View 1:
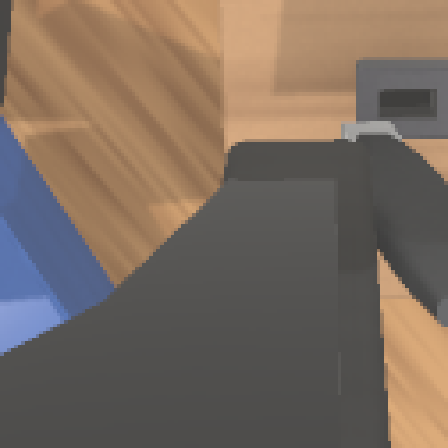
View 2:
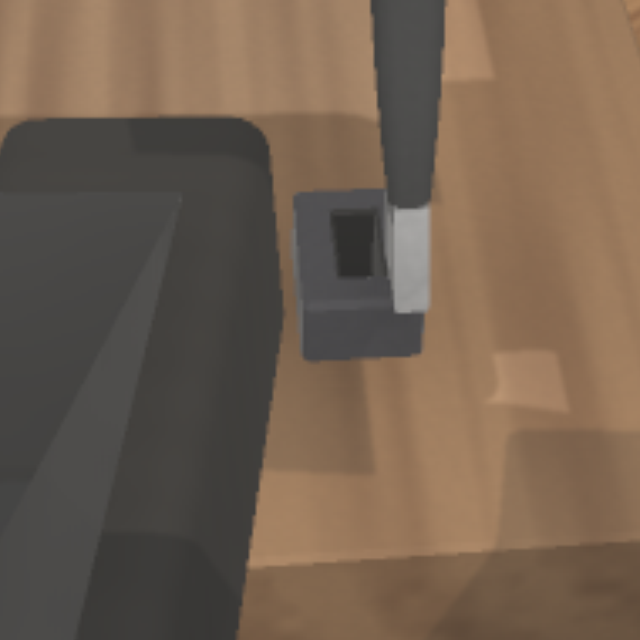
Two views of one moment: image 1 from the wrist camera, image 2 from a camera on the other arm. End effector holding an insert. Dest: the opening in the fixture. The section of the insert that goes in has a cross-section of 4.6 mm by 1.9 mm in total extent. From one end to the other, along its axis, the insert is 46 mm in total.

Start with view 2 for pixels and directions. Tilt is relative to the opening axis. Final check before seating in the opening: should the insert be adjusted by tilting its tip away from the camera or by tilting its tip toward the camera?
It should be adjusted by tilting its tip 5° away from the camera.

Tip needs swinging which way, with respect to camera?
Away from the camera.

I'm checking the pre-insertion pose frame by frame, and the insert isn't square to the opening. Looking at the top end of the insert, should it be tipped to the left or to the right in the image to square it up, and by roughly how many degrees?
To the right, about 3°

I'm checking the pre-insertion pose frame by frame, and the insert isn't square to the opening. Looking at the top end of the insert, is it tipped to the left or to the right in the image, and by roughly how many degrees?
To the left, about 3°

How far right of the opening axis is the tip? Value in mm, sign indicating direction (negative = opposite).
+3

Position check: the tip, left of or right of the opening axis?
Right

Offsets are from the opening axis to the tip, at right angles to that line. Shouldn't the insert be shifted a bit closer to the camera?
No

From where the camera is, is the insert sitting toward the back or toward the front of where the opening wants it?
front
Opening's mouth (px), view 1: (408, 104)
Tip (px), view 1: (365, 130)
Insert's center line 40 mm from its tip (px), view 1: (446, 274)
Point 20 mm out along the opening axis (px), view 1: (426, 163)
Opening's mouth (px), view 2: (358, 242)
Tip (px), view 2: (407, 287)
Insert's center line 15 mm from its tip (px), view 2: (407, 75)
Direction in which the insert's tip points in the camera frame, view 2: [-0.01, 0.82, 0.57]
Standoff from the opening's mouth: 0 mm
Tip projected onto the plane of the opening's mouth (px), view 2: (407, 292)
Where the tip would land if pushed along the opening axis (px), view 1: (365, 129)

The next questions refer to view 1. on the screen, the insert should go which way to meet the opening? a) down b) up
b

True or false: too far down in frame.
True
